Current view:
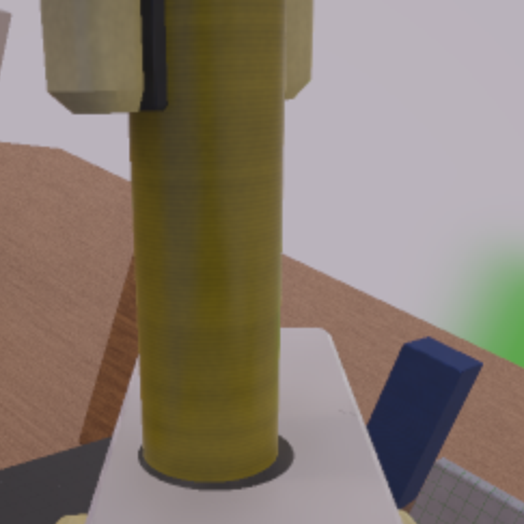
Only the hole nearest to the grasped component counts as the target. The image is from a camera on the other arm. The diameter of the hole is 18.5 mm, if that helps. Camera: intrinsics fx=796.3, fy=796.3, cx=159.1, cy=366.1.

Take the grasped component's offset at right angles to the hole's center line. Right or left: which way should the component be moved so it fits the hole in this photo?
right
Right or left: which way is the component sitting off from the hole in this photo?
left
